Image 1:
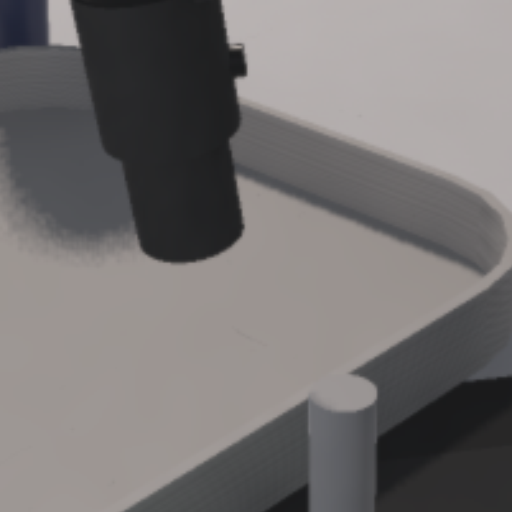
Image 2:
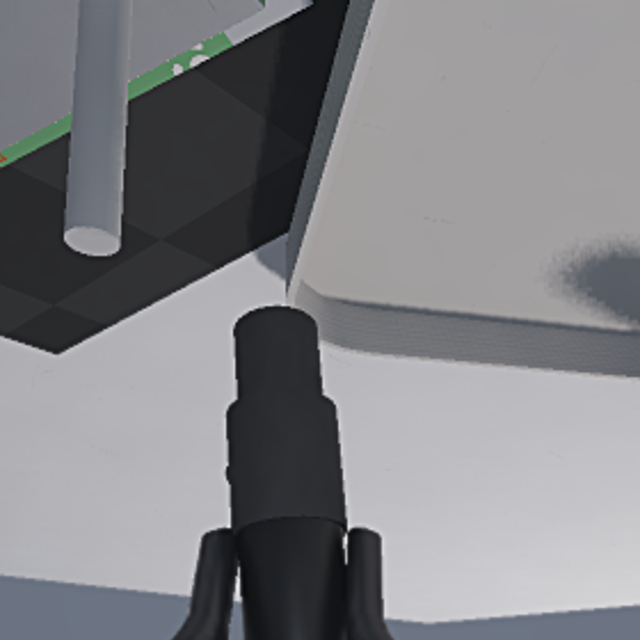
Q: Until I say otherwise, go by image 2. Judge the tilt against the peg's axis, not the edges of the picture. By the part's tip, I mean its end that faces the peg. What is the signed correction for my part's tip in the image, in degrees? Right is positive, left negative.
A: 4°
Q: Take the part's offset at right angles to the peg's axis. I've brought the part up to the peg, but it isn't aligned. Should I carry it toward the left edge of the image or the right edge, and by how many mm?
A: The left edge, 30.0 mm
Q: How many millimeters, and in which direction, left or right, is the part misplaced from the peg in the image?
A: 30.0 mm, right
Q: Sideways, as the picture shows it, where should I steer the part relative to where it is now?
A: Further left
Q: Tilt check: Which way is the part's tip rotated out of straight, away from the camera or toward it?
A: The tip is rotated 7° away from the camera.
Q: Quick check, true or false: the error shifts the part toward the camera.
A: False
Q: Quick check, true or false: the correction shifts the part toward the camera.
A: True
